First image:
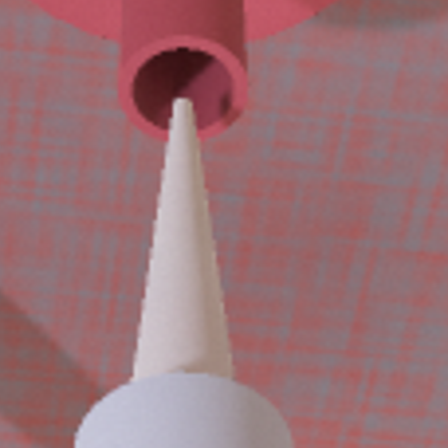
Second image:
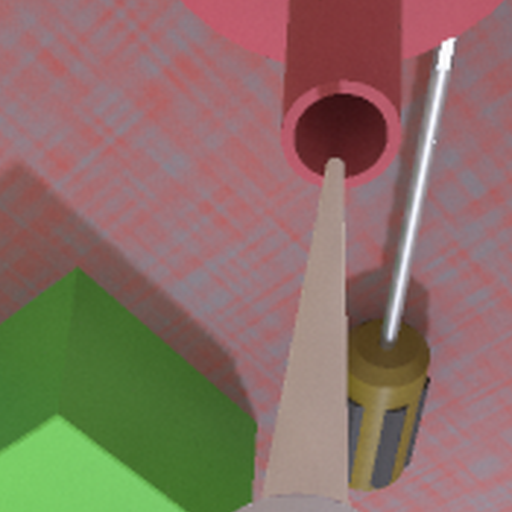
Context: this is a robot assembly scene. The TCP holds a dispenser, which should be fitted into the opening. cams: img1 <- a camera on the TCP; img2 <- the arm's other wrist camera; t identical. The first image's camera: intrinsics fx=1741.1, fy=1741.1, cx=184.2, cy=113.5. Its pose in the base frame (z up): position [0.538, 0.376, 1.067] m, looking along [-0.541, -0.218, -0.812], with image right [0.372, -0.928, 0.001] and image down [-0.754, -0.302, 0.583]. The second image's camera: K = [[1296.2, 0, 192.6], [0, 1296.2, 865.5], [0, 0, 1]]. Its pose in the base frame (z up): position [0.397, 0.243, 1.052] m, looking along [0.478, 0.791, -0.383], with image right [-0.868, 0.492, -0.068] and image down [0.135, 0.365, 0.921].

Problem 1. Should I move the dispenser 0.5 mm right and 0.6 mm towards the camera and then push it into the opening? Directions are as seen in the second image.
No. Tilt the dispenser's rear end 2 degrees right and 2 degrees towards the camera, pivoting on its tip. Then make that move, and guide it straight in.
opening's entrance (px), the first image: [183, 90]
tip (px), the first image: [183, 105]
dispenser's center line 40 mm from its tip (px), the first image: [183, 362]
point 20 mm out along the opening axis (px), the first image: [183, 211]
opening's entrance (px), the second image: [340, 137]
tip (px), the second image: [335, 165]
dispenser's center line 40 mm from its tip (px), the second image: [309, 457]
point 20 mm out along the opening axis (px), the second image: [336, 268]
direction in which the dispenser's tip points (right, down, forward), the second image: [0.10, -0.93, 0.34]
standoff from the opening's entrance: 3.7 mm
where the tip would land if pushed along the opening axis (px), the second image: [335, 141]
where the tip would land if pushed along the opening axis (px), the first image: [183, 84]
